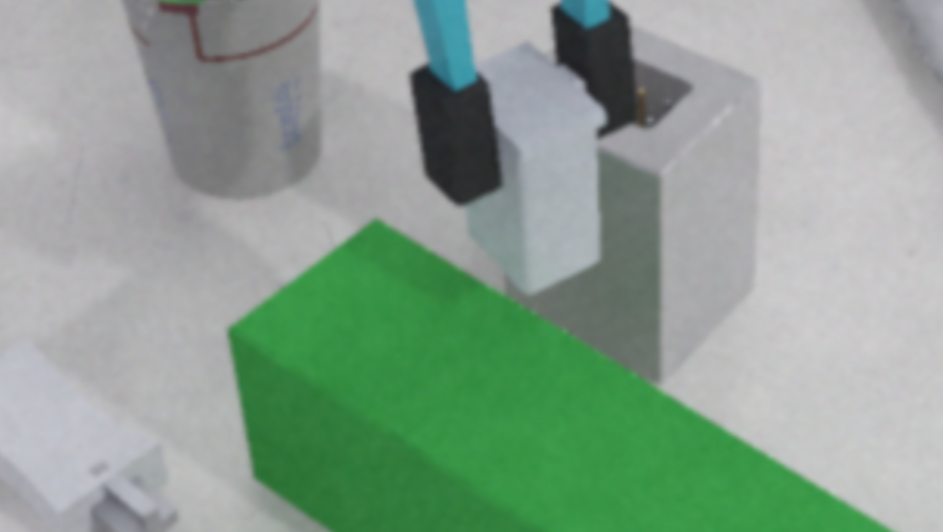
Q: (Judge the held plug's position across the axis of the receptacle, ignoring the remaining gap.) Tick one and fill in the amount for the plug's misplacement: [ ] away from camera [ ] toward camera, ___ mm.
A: Toward camera, 29.4 mm
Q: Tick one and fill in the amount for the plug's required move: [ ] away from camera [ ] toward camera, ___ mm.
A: Away from camera, 29.4 mm
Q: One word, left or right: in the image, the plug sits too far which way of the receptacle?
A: left
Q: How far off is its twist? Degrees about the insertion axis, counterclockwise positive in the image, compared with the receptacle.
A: -20
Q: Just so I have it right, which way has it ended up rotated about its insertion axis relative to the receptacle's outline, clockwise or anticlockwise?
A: Clockwise
